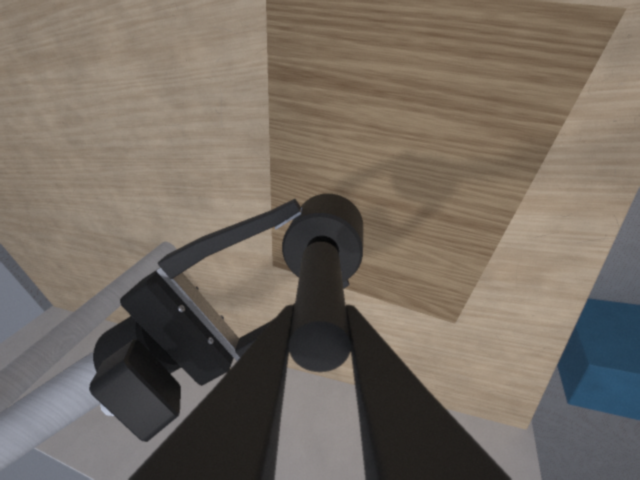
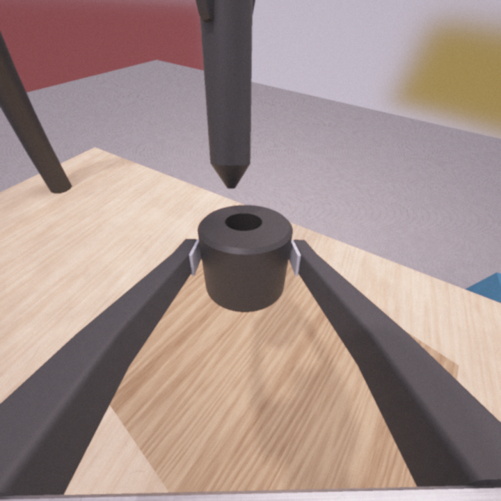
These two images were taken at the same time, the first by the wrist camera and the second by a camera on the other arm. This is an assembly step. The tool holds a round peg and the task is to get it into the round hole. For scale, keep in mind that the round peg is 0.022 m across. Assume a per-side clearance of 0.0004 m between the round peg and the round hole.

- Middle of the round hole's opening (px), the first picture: (322, 250)
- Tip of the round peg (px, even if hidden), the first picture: (320, 250)
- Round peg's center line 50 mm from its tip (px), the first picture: (320, 290)
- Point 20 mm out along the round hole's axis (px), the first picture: (318, 264)
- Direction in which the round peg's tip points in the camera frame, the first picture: [0.01, -0.35, 0.94]
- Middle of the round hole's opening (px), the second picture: (243, 221)
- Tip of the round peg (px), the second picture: (231, 188)
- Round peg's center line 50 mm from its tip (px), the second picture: (228, 78)
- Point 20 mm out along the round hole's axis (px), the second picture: (243, 189)
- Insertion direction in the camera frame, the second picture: [-0.02, 0.81, 0.59]
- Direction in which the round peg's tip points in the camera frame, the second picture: [-0.01, 0.89, 0.46]
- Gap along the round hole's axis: 18.5 mm
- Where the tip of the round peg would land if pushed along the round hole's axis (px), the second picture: (232, 216)
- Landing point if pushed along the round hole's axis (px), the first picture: (324, 238)

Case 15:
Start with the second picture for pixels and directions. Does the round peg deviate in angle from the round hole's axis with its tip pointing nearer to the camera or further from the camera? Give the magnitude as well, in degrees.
Nearer, 9 degrees

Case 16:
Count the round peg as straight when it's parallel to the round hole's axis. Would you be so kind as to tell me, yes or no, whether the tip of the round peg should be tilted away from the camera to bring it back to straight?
Yes

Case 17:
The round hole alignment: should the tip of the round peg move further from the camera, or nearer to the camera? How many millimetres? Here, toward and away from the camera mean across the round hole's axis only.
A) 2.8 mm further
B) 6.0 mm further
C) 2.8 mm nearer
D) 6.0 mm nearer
D
